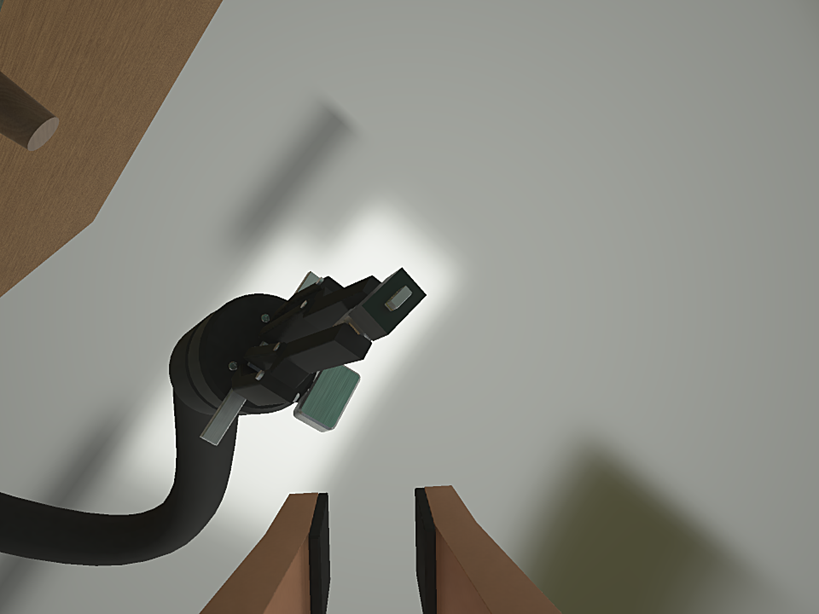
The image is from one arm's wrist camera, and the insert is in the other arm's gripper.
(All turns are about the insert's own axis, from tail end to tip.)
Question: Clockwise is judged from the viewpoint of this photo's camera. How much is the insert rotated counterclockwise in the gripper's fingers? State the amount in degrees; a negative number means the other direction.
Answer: -15
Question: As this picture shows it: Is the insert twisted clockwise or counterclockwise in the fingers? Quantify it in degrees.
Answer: clockwise, 15°
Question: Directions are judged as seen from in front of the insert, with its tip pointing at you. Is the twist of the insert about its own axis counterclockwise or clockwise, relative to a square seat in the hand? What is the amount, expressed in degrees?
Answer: clockwise, 15°
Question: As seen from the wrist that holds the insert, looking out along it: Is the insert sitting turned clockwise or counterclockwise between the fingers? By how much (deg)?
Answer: counterclockwise, 15°
